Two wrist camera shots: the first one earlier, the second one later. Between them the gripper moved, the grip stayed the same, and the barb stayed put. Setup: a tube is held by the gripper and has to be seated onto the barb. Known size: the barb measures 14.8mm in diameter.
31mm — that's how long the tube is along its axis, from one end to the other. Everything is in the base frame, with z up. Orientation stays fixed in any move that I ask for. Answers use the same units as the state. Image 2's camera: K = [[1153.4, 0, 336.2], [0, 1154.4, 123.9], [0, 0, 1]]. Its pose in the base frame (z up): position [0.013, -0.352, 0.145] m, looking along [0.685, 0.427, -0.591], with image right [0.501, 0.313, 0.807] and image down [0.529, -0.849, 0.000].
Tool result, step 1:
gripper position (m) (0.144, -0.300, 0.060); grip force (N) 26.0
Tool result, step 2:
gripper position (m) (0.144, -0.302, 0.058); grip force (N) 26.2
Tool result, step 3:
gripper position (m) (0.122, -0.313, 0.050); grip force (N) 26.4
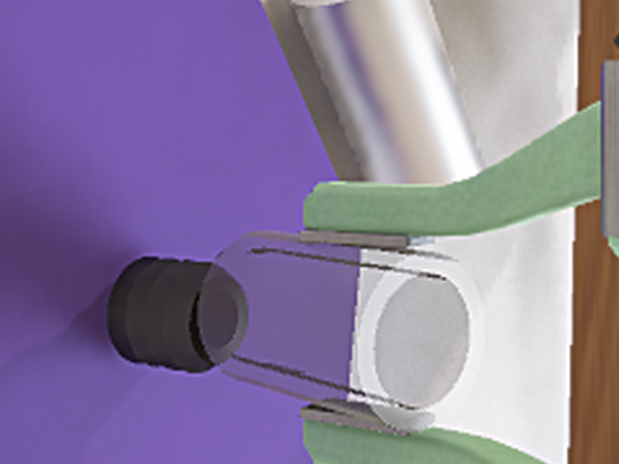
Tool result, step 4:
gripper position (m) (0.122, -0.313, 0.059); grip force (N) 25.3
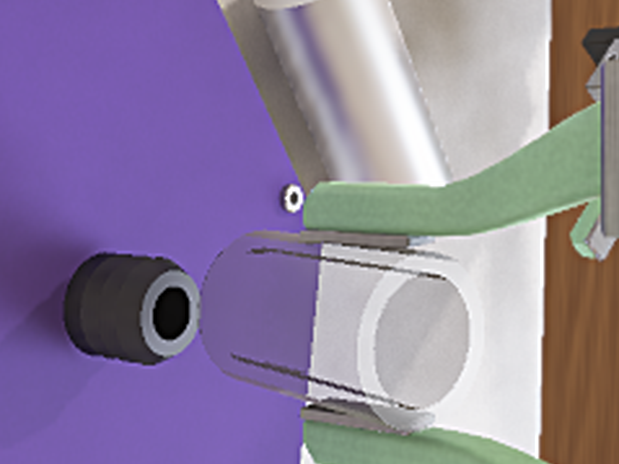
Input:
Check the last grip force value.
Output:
25.3 N

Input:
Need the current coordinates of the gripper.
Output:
(0.122, -0.313, 0.059)

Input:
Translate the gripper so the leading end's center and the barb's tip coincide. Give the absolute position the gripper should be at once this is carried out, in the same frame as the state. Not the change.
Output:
(0.120, -0.316, 0.047)

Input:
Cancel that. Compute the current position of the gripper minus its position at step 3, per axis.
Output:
(0.000, 0.000, 0.009)
